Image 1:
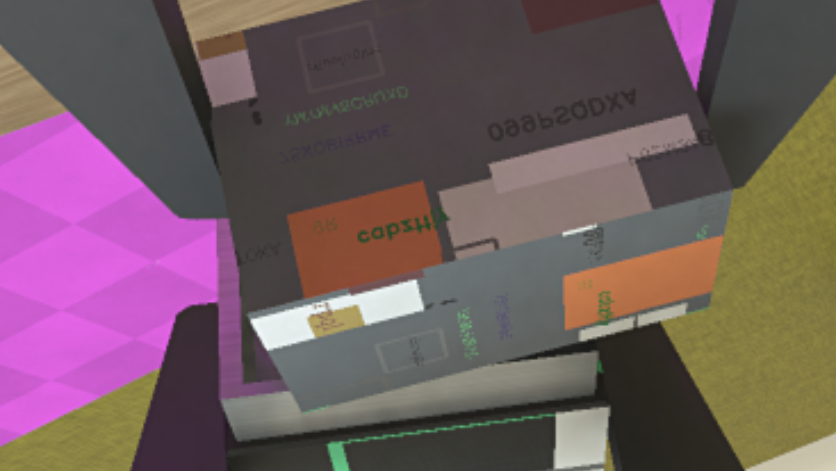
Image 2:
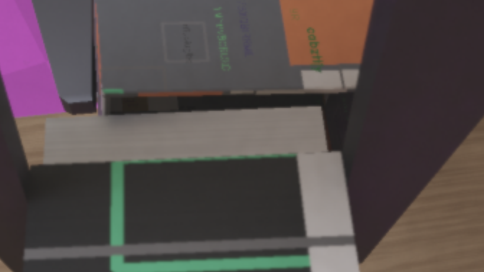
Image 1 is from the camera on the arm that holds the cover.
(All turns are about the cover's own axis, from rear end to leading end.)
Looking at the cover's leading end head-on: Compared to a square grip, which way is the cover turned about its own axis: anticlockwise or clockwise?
Clockwise
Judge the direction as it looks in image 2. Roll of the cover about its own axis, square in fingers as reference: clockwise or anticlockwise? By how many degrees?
Clockwise, 11°
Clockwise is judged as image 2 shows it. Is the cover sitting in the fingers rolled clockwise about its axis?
Yes
